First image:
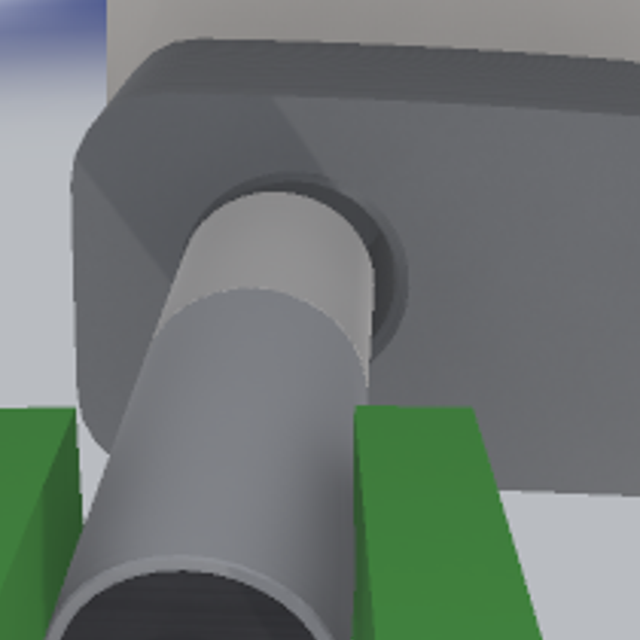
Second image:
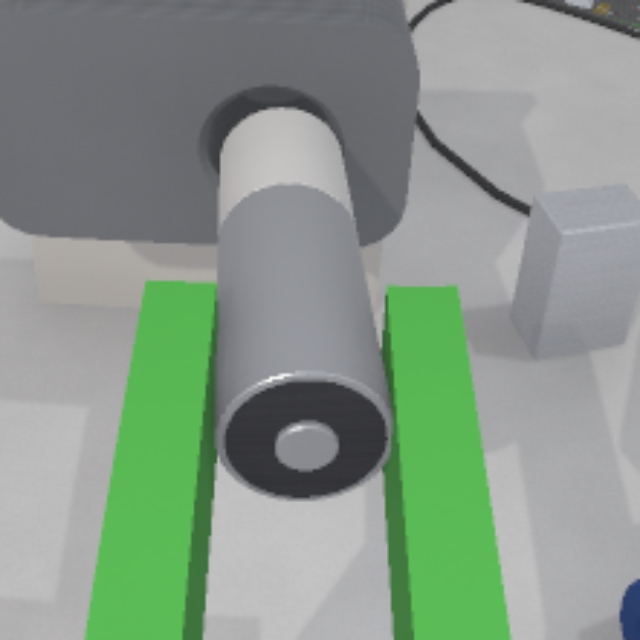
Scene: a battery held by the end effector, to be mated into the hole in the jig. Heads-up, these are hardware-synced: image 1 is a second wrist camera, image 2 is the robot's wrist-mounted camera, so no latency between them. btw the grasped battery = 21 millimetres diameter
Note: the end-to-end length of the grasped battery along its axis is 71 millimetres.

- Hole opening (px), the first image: (293, 283)
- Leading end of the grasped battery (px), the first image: (277, 281)
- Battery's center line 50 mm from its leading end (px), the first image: (224, 528)
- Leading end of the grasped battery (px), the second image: (281, 161)
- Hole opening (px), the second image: (271, 150)
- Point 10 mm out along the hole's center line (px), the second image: (271, 182)
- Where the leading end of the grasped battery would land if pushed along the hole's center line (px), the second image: (281, 155)
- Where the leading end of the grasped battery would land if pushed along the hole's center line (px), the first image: (278, 275)
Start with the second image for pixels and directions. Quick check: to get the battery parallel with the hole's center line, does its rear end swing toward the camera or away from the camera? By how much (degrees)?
Away, 4 deg
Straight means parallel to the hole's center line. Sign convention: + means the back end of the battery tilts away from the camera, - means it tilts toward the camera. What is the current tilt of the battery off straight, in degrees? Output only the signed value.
-4
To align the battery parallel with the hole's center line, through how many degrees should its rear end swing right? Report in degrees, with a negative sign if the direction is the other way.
-2
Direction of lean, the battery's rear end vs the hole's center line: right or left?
Right
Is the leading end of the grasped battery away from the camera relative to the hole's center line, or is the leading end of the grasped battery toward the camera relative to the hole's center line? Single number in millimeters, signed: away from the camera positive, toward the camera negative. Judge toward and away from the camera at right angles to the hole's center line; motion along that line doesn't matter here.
1.0
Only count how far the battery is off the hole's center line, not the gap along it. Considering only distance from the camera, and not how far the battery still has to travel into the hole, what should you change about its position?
Move it closer to the camera
